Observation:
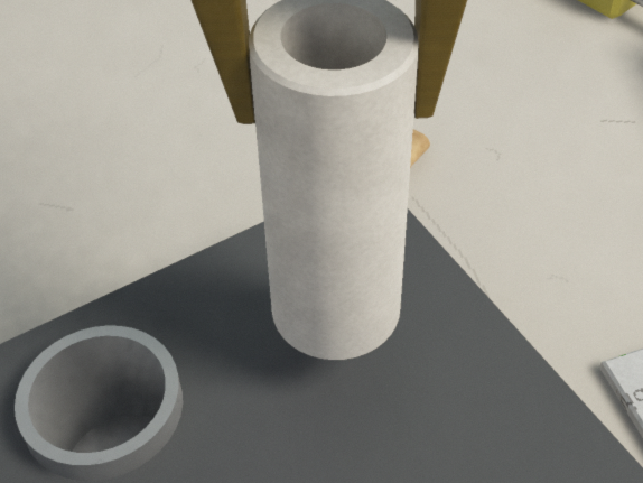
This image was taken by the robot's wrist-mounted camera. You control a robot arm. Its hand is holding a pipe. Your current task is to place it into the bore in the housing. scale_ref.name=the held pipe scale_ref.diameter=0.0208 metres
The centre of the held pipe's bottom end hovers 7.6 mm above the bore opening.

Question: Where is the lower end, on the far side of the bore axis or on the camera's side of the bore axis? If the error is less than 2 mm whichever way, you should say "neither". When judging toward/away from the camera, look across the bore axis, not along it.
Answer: neither
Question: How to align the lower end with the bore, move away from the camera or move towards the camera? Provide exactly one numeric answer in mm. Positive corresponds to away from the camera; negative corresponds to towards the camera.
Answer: -1.5
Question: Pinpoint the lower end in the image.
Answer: (336, 305)
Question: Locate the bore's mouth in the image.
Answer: (97, 391)
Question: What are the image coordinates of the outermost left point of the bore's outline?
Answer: (28, 406)
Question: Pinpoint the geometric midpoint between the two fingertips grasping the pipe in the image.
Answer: (335, 110)
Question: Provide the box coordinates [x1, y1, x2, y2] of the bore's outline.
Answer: [28, 336, 165, 452]
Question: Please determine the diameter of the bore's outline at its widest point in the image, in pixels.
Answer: 142 px
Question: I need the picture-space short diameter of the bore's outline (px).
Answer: 111 px
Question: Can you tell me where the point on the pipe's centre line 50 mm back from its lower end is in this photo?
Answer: (334, 67)
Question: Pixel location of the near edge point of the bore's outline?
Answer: (102, 450)
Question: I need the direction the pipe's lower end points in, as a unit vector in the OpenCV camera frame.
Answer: [-0.02, 0.67, 0.74]
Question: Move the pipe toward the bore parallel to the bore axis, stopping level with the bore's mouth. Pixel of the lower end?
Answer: (337, 332)
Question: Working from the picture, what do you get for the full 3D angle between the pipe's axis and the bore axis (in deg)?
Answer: 0.9 degrees
